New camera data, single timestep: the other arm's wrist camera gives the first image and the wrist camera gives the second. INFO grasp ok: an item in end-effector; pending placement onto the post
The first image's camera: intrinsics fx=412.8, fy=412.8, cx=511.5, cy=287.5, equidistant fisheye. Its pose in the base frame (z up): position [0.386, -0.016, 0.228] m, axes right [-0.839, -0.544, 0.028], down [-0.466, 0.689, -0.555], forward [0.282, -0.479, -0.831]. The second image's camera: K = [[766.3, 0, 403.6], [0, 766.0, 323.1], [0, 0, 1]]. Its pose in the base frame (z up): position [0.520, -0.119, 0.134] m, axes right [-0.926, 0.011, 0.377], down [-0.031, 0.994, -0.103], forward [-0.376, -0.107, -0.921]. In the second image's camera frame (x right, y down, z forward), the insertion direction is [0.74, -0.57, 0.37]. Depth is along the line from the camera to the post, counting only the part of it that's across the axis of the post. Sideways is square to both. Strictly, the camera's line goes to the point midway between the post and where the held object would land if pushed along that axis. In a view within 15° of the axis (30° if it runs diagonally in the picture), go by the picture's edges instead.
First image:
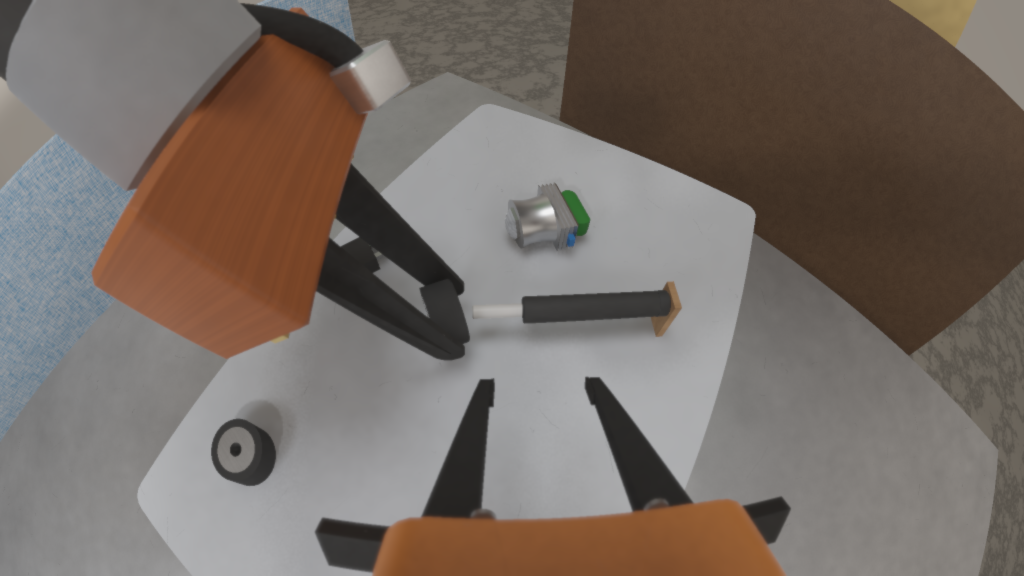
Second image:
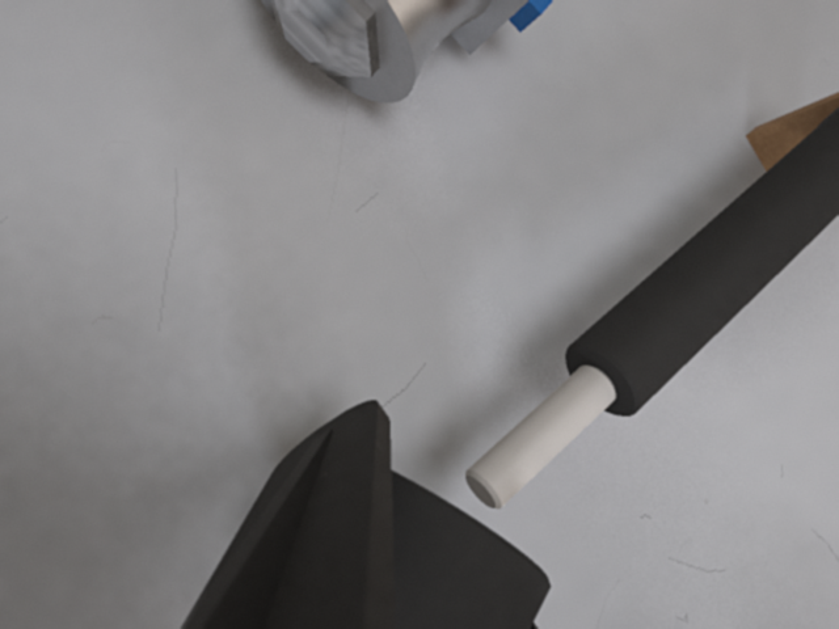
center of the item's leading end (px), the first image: (459, 310)
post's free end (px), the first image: (472, 312)
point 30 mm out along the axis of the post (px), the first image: (420, 313)
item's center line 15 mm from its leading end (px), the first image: (434, 318)
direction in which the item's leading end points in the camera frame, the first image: [0.92, -0.31, 0.23]
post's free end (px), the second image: (480, 491)
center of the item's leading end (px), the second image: (439, 515)
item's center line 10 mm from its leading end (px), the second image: (404, 575)
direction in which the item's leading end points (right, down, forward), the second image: [0.52, -0.80, 0.30]
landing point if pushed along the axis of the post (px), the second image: (474, 483)
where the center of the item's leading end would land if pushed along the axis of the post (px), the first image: (472, 309)

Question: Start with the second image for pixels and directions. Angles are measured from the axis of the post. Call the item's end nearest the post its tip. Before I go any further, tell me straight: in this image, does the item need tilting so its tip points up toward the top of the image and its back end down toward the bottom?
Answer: No

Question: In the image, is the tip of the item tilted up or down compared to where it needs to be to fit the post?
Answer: up

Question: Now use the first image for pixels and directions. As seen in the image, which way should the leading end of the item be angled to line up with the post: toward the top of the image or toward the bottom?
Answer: bottom

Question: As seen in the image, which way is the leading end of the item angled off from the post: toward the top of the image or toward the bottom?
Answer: top

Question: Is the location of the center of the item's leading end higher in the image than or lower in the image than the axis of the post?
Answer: higher

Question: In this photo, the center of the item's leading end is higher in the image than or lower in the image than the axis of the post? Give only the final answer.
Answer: higher
